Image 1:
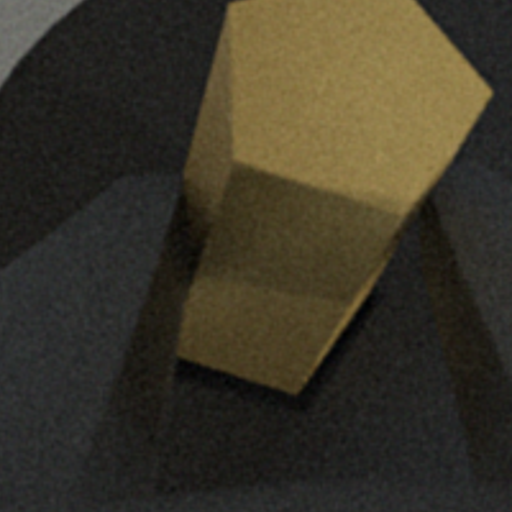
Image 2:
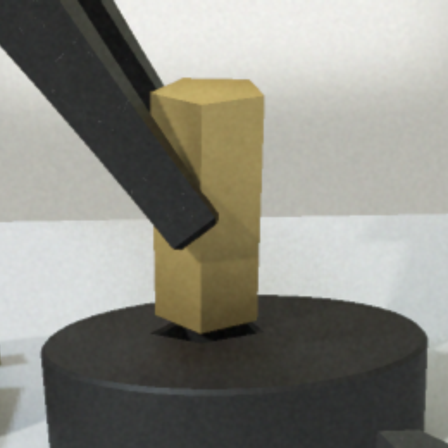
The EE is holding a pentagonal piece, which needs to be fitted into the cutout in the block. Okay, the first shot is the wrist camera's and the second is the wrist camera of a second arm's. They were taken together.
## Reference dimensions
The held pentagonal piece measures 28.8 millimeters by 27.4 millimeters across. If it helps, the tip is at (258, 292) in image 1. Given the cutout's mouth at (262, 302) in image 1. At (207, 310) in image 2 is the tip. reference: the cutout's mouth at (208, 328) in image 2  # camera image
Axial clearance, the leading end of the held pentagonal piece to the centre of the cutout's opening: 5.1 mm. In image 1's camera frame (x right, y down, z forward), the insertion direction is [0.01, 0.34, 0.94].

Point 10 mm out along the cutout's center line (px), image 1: (260, 282)
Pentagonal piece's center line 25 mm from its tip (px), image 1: (289, 221)
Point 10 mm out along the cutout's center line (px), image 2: (207, 293)
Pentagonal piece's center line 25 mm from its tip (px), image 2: (208, 225)
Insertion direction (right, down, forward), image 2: [0.05, 0.93, 0.36]
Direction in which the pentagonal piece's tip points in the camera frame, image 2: [0.02, 0.84, 0.54]
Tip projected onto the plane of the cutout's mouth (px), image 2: (208, 328)
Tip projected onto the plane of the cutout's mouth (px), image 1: (259, 303)
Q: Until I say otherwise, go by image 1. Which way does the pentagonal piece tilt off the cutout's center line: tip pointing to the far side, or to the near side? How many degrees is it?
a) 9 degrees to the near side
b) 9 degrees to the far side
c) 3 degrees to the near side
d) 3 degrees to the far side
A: c
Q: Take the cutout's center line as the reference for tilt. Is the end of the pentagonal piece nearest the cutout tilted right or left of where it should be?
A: left
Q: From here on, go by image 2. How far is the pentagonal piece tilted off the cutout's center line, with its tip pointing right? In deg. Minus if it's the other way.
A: -2
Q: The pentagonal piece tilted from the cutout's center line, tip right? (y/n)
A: No
